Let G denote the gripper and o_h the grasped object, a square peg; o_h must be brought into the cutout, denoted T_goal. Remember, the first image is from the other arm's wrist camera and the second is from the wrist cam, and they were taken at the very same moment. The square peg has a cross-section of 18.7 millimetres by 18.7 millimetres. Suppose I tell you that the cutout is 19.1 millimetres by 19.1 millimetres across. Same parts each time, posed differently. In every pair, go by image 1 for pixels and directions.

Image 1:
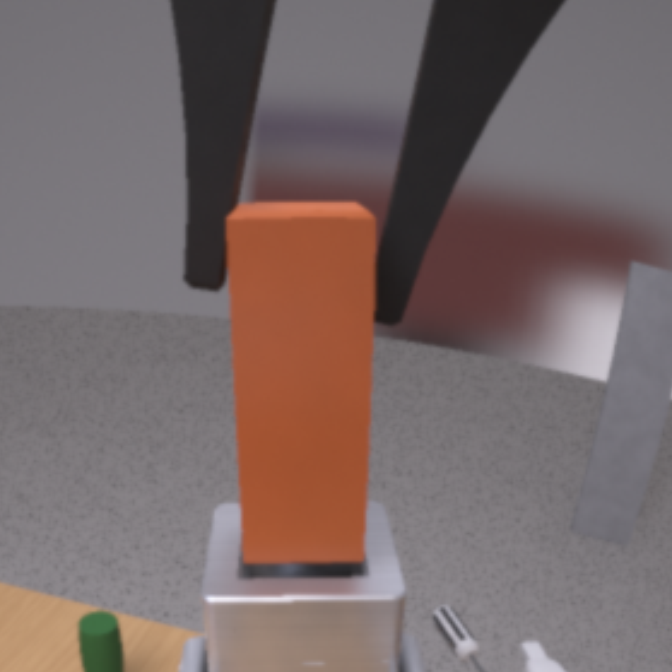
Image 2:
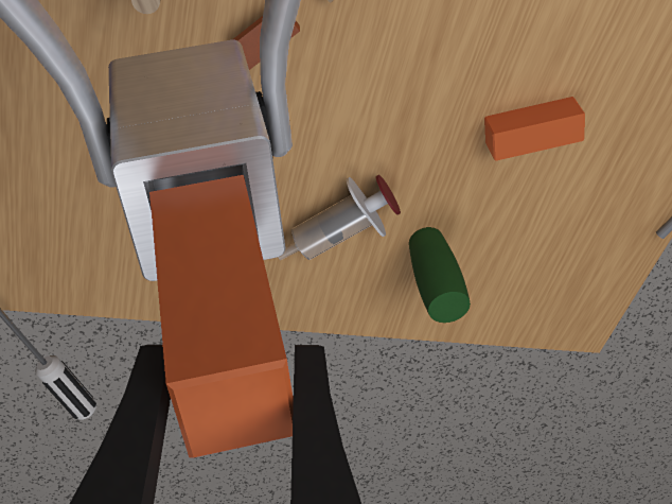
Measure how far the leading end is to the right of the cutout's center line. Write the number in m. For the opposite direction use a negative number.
0.0001
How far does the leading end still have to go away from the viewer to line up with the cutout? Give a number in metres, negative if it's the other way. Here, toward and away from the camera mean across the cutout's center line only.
-0.0002
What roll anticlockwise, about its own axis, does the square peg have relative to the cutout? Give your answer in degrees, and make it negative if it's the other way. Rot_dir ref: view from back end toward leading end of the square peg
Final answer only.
0
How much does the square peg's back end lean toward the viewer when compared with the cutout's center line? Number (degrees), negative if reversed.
0
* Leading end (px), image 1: (302, 535)
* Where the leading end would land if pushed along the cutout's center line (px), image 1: (302, 543)

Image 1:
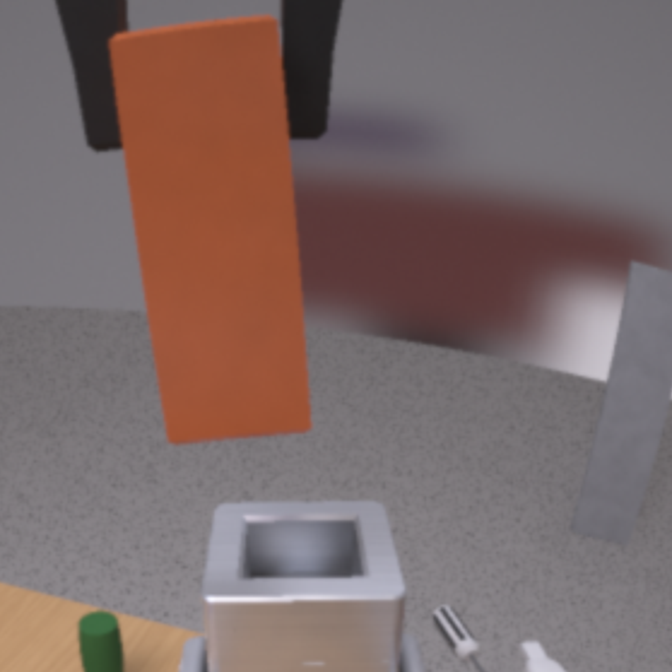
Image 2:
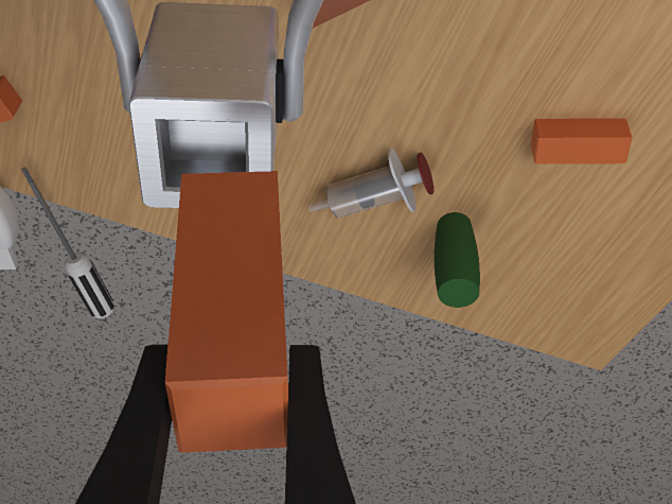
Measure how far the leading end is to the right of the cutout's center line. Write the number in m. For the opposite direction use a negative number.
-0.0088
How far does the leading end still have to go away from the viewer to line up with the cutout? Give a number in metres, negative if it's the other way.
0.0072
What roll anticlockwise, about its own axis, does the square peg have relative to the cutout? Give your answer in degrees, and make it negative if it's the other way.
2
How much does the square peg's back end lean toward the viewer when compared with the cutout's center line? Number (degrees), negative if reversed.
0
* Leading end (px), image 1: (241, 415)
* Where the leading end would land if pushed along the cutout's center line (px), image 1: (248, 568)

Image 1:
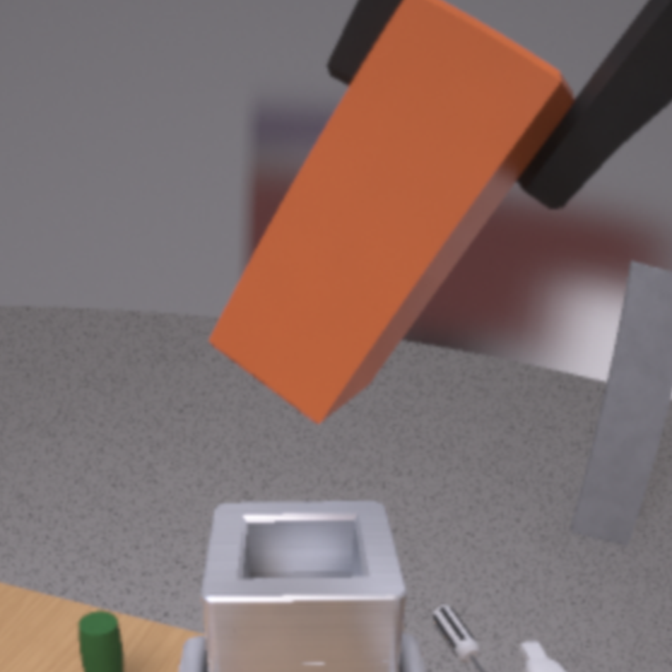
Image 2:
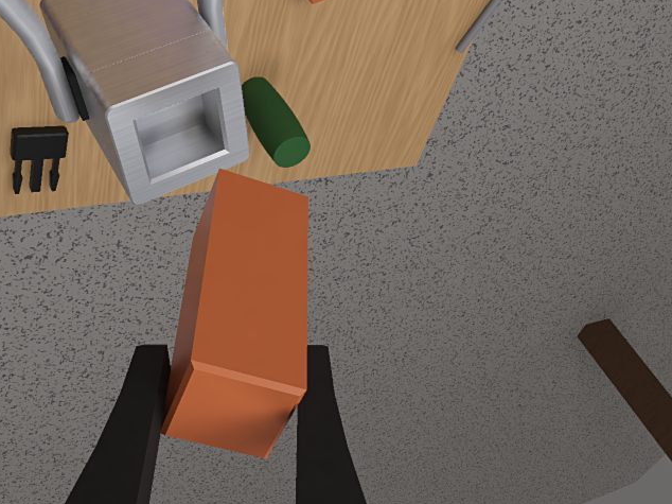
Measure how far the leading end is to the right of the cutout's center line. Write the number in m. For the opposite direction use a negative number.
-0.0014
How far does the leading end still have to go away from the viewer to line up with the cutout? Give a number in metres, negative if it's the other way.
0.0044
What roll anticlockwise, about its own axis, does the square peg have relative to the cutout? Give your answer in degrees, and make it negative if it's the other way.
-26
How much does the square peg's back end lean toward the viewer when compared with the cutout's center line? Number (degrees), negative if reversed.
14
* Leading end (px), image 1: (291, 367)
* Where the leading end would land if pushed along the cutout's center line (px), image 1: (293, 557)

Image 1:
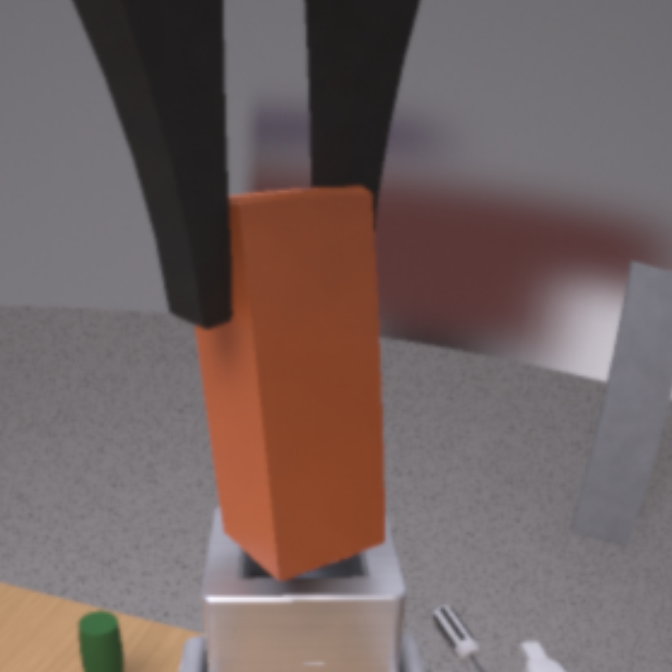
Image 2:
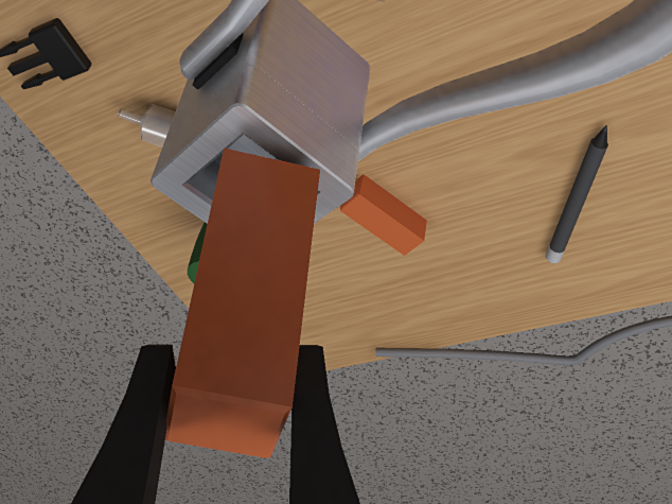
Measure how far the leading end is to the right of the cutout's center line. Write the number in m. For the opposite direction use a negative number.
0.0001
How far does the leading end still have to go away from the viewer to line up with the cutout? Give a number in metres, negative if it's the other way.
0.0055
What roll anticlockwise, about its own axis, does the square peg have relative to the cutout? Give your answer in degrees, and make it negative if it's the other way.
29
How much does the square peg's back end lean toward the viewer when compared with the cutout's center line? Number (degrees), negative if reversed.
-2
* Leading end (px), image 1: (302, 541)
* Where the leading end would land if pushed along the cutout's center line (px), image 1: (302, 561)

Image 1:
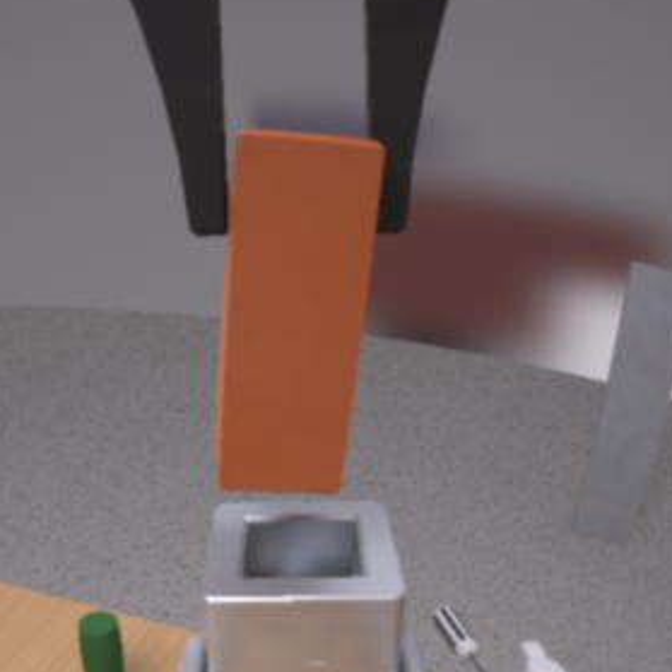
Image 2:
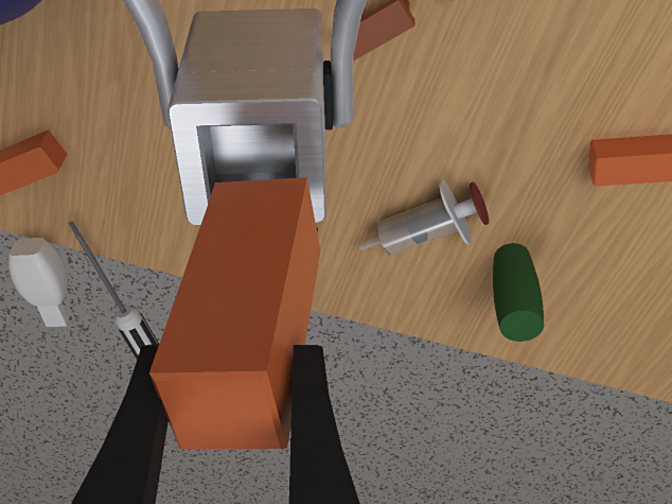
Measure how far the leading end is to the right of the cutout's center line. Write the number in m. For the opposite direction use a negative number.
-0.0045
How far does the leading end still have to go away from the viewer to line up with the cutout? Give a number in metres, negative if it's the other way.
-0.0041
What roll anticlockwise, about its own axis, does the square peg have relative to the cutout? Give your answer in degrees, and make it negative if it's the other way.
6
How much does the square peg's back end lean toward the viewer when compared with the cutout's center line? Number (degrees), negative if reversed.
0
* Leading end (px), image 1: (273, 468)
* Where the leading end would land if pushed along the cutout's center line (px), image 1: (275, 532)

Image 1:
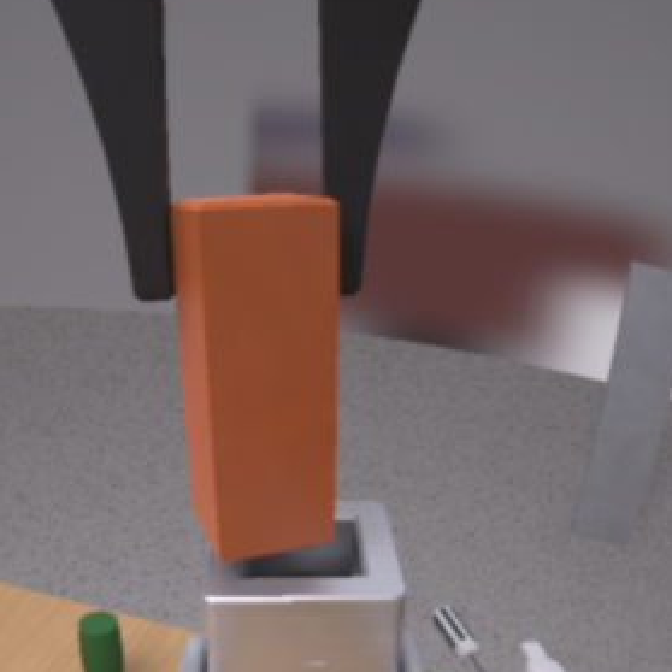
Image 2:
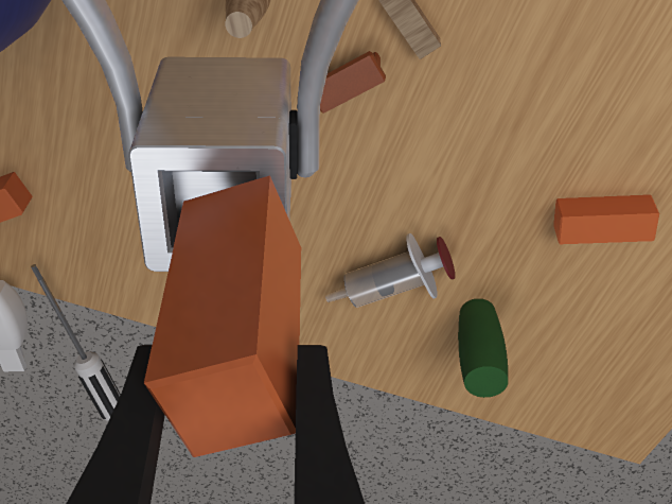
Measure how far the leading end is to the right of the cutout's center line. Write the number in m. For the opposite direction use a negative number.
-0.0068
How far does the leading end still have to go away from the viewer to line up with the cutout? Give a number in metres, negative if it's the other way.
-0.0005
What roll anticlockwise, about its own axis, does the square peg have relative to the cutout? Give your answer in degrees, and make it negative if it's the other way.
19
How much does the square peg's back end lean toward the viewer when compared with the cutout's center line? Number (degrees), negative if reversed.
-1
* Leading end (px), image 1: (260, 528)
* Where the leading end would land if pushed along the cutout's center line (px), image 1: (261, 543)
